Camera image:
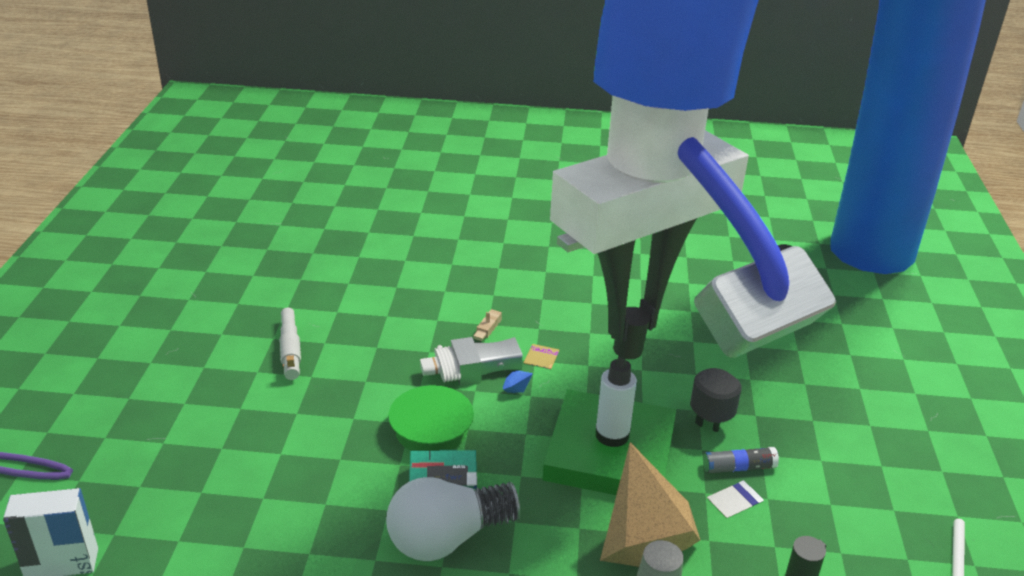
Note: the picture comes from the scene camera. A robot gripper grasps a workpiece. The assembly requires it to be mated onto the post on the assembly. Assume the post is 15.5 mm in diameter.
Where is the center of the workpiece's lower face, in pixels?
(627, 349)
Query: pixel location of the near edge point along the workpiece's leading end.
(626, 359)
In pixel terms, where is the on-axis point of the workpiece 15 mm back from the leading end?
(631, 332)
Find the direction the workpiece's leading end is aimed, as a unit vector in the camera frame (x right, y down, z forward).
[-0.09, 0.78, 0.62]
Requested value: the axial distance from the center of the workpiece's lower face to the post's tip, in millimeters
12.2
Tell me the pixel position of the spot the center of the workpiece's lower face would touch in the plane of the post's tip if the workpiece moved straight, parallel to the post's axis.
(625, 364)
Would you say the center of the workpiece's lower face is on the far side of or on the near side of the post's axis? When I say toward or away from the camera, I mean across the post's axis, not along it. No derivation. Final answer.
near side
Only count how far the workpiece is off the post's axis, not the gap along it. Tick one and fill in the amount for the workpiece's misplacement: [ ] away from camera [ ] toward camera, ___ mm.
Toward camera, 8.1 mm
